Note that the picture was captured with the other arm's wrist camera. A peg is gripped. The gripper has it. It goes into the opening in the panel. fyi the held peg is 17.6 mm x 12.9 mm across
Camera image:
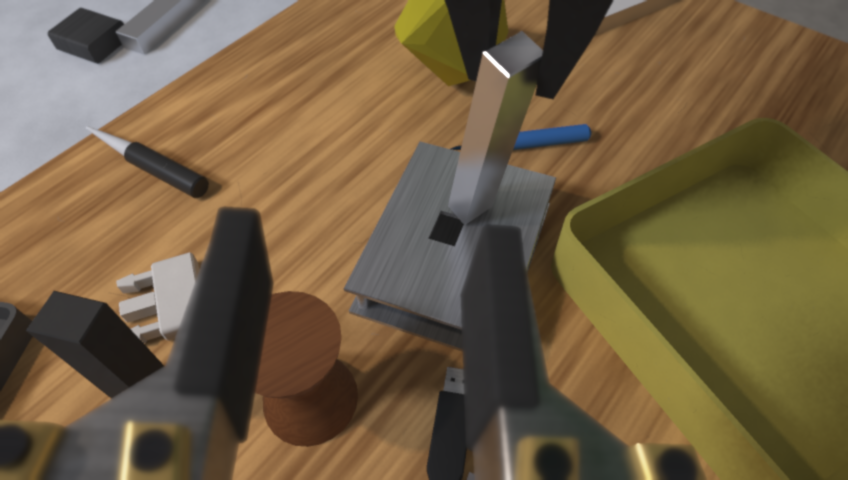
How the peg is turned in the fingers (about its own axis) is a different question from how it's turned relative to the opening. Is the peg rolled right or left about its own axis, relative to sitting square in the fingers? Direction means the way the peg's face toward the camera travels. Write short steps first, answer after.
Across its lower end, its midline runs from (462, 198) to (477, 215)
Square in the fingers, that would run from (458, 202) to (481, 211)
So it's rolled about 32° left
Answer: Left
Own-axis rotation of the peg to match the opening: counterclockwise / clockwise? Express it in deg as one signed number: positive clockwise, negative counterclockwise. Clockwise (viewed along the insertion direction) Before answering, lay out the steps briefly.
Across its lower end, its midline runs from (462, 198) to (477, 215)
Matched to the opening, that would run from (458, 202) to (481, 211)
So it's rolled about 32° clockwise
Answer: -32
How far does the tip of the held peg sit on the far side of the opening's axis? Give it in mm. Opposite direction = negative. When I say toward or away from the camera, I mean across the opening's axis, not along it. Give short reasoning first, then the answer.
Lower end at (469, 206), opening at (447, 228)
Gap along the axis ≈ 1.7 mm
Pushed straight in, it lands at (469, 209)
Its miss has a component of 20.4 px to the far side
Scale that way ≈ 1.64 px/mm
Offset = 20.4 / 1.64 = 12.4 mm
Answer: 12.4
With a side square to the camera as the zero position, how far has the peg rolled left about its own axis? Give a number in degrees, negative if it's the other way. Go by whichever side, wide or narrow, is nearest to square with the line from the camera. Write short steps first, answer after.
Across its lower end, its midline runs from (462, 198) to (477, 215)
Square to the camera, that would run from (458, 203) to (481, 210)
So it's rolled about 36° left
Answer: 36
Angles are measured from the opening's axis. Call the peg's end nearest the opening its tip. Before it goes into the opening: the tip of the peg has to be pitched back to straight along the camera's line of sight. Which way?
Toward the lens
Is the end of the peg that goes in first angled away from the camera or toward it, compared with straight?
away
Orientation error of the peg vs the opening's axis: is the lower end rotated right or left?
Left
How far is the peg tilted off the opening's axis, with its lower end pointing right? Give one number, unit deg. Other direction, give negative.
-5
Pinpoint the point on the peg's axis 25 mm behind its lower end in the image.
(477, 180)
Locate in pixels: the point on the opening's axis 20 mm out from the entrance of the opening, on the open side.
(448, 202)
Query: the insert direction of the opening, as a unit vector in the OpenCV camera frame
[0.01, 0.57, 0.82]
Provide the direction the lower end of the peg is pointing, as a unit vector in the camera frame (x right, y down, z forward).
[-0.08, 0.44, 0.90]
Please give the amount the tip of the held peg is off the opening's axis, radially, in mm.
16.0 mm
